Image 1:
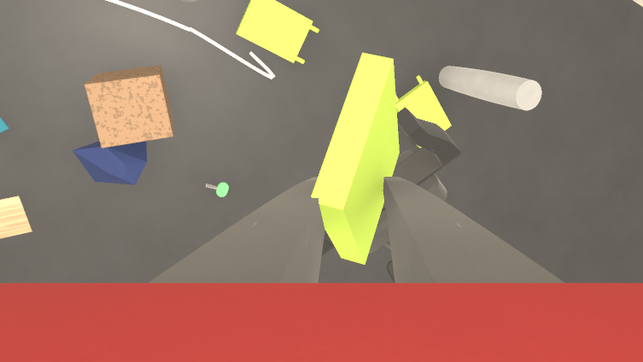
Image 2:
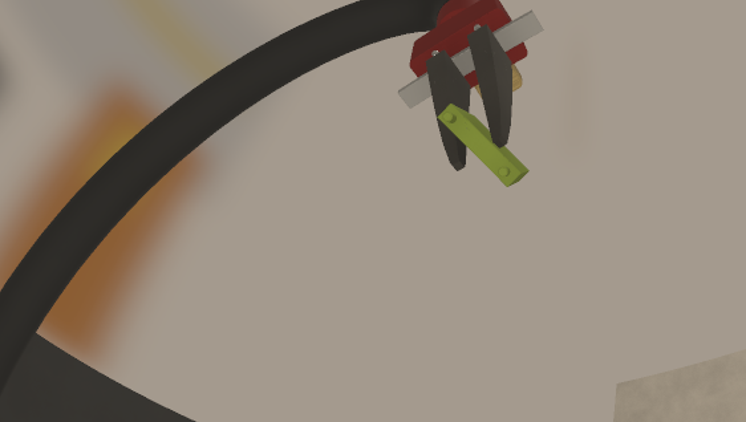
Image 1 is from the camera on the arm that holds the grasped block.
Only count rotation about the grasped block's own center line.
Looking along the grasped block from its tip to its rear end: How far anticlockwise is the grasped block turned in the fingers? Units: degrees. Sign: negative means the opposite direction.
+17

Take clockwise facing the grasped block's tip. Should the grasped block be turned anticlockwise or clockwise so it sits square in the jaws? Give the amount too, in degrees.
clockwise, 17 degrees

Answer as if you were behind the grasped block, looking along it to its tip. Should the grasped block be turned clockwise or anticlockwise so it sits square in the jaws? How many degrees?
anticlockwise, 17 degrees
